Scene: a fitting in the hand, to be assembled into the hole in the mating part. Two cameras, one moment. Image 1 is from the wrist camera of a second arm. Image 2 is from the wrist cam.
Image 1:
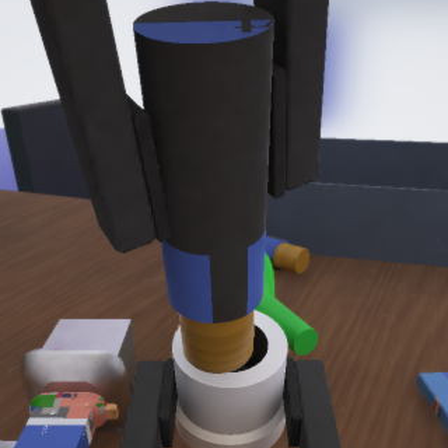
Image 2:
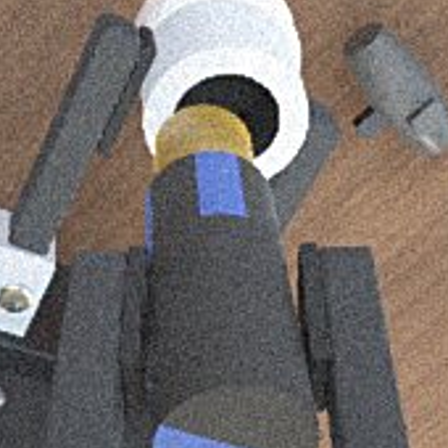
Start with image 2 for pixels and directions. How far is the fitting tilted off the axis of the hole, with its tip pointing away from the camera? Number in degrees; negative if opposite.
0.7
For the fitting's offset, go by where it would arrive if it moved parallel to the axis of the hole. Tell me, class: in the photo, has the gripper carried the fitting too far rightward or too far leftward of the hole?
It has carried it too far leftward.
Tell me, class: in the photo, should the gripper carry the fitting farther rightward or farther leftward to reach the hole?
It should carry it farther rightward.
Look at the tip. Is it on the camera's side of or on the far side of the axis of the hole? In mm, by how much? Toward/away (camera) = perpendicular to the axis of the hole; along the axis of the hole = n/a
Far side, 1.9 mm
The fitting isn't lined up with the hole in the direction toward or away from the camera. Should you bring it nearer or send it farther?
Nearer
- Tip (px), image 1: [218, 349]
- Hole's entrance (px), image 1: [229, 344]
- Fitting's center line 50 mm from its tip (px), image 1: [207, 110]
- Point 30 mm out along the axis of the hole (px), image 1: [229, 228]
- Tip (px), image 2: [202, 145]
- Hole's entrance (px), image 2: [226, 122]
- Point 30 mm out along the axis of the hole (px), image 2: [246, 239]
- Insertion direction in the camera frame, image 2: [-0.09, -0.65, 0.76]
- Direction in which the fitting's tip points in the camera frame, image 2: [-0.08, -0.64, 0.76]
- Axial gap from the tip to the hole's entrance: 2.5 mm
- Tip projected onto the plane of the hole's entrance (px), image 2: [200, 136]
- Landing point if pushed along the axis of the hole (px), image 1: [218, 357]
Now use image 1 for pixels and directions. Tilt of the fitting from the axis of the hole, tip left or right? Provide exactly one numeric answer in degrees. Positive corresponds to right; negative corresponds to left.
0.7
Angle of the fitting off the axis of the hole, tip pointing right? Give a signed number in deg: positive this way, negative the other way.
0.7
